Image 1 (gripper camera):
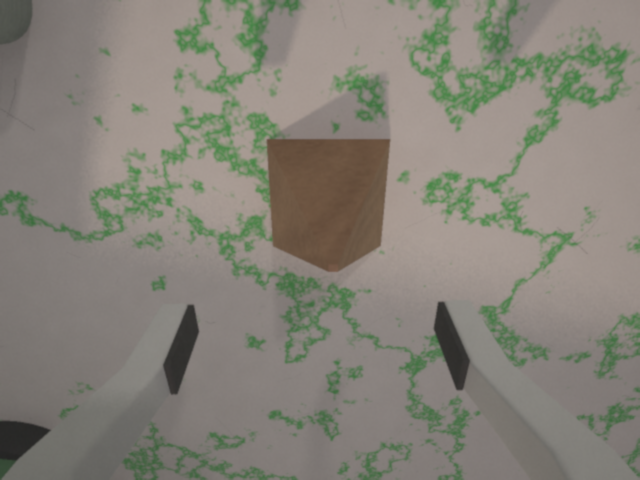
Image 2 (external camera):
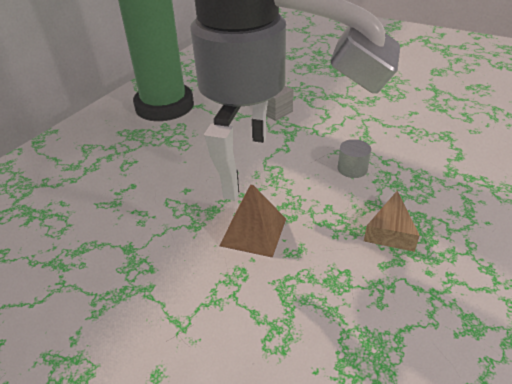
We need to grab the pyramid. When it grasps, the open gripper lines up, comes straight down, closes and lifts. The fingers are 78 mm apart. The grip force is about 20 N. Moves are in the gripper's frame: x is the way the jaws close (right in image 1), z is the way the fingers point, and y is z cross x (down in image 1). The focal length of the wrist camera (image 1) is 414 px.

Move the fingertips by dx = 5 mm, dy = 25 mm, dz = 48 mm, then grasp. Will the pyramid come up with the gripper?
No.

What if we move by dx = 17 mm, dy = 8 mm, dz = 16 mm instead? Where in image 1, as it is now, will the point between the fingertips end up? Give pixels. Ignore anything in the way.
[362, 302]

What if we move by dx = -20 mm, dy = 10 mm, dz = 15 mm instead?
[262, 312]
